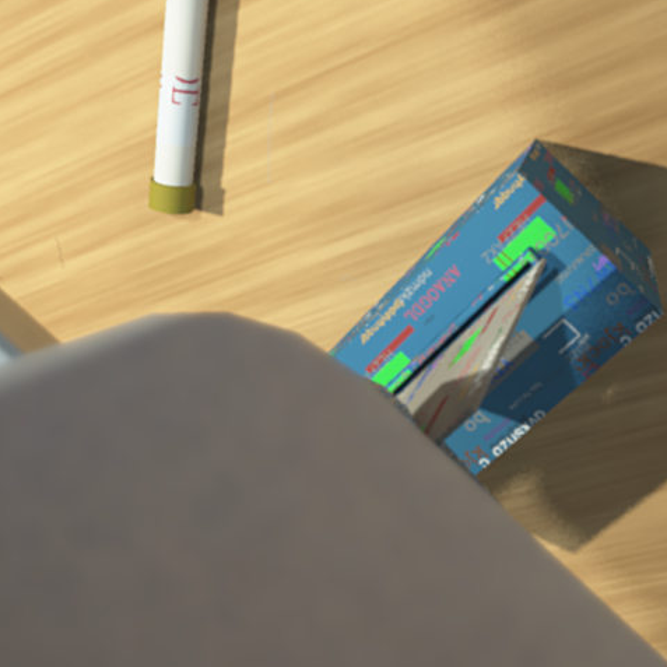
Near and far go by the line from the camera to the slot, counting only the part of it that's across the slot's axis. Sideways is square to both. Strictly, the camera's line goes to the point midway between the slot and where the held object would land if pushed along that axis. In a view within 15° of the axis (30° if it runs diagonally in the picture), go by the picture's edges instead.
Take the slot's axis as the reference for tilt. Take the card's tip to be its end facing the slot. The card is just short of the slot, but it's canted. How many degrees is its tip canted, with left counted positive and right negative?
-3°
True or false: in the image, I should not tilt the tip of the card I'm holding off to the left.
False
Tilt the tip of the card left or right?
Left
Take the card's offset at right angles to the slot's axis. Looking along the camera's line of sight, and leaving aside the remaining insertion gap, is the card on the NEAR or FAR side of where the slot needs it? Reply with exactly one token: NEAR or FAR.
NEAR
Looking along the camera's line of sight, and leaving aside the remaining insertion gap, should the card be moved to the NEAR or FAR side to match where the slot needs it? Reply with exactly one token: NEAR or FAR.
FAR
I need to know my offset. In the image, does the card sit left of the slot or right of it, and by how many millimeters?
Right of it, 2.1 mm
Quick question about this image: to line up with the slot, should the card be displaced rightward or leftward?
It should be displaced leftward.
